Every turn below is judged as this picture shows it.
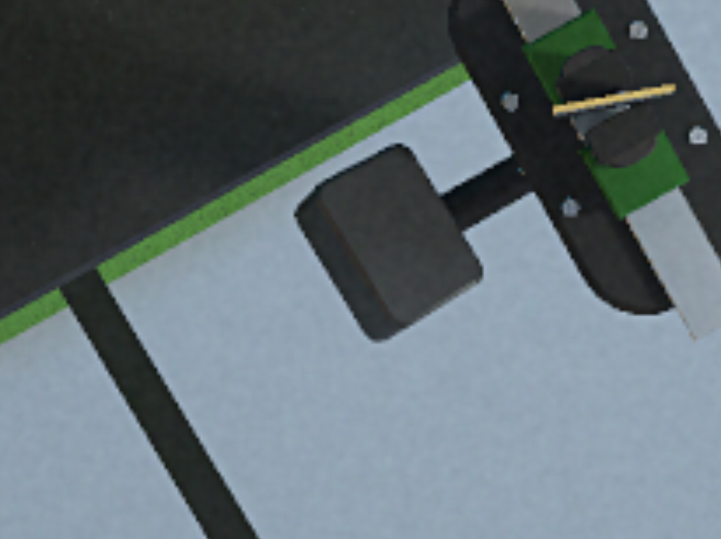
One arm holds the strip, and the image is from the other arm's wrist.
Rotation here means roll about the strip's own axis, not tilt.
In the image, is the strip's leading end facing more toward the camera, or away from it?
toward
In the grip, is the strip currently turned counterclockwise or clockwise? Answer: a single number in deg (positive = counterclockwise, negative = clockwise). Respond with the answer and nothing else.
-19
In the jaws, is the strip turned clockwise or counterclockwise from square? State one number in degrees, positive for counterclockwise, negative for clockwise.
-19
